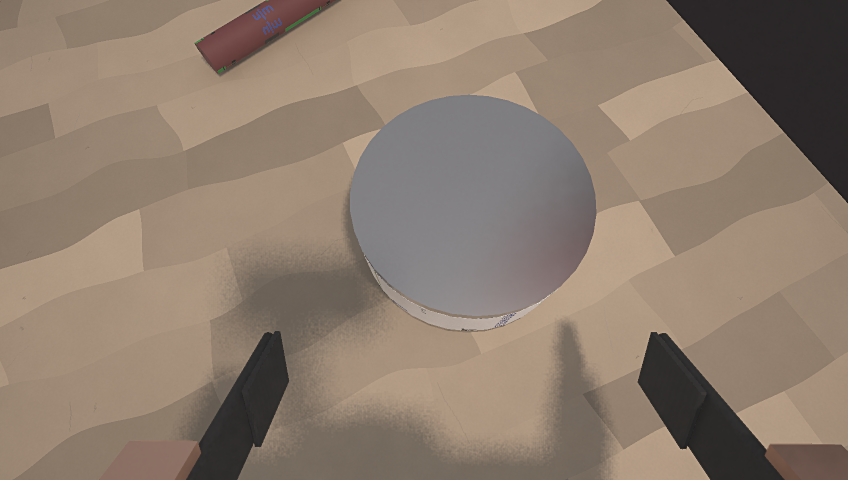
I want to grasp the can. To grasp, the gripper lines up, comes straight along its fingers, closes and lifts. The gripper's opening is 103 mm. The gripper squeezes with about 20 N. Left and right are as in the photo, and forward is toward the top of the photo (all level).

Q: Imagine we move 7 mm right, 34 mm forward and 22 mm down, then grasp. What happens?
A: It's held firmly, and lifts cleanly.

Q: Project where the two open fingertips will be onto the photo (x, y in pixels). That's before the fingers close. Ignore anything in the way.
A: (334, 267) and (615, 267)

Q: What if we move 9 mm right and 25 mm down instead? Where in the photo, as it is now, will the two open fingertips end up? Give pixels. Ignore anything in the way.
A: (334, 363) and (632, 363)

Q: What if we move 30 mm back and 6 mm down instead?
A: (279, 470) and (654, 472)

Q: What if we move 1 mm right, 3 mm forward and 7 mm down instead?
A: (296, 346) and (632, 347)

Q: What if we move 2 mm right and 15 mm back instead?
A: (285, 411) and (659, 413)

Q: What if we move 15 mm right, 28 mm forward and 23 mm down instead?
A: (355, 281) and (638, 281)

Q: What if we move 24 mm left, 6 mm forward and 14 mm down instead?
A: (229, 342) and (544, 342)

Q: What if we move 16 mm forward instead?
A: (291, 302) and (633, 302)
